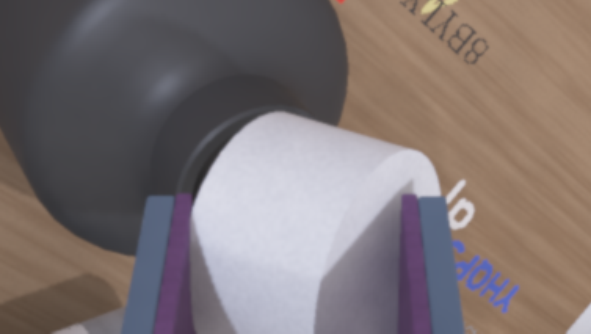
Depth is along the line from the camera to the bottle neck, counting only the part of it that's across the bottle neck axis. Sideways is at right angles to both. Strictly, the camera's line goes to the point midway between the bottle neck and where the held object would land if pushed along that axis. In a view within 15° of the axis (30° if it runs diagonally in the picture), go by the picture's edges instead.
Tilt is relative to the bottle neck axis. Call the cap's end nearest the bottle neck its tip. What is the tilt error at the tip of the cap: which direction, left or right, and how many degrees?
Left, 27°

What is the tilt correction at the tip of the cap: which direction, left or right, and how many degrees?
Right, 27°

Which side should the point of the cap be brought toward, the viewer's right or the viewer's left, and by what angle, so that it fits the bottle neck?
The viewer's right, 27°

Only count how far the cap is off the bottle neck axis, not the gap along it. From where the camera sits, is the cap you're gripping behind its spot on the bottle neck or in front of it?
In front

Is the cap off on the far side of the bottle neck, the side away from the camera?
No

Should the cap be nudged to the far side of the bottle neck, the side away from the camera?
Yes

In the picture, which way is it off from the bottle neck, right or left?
left

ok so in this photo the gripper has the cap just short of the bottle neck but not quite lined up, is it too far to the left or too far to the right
too far to the left
